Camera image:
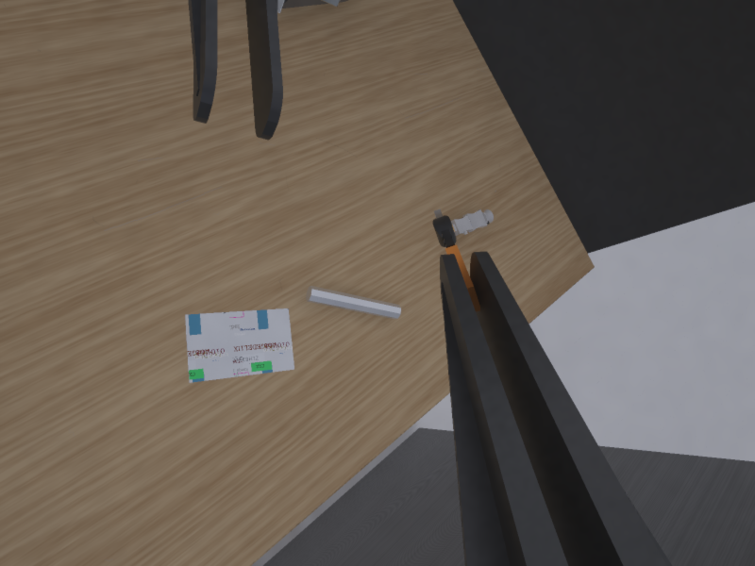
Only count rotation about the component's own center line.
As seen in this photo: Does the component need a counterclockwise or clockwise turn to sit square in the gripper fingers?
clockwise
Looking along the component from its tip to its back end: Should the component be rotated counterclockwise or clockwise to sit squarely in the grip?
counterclockwise
